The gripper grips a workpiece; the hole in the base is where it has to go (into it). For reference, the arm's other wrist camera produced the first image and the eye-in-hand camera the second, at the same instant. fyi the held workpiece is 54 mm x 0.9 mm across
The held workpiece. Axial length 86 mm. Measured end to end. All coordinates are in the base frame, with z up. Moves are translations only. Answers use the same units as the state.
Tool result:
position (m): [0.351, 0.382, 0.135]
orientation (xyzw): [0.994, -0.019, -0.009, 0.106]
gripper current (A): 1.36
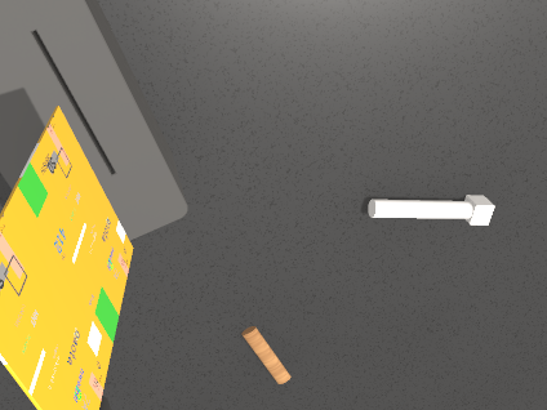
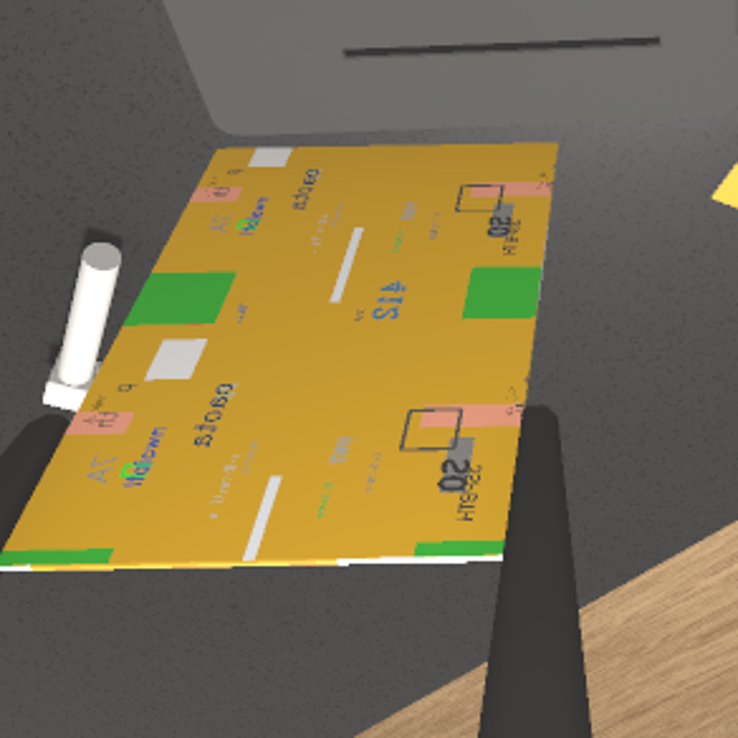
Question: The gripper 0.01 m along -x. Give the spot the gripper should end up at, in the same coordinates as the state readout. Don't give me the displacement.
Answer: [0.341, 0.382, 0.135]
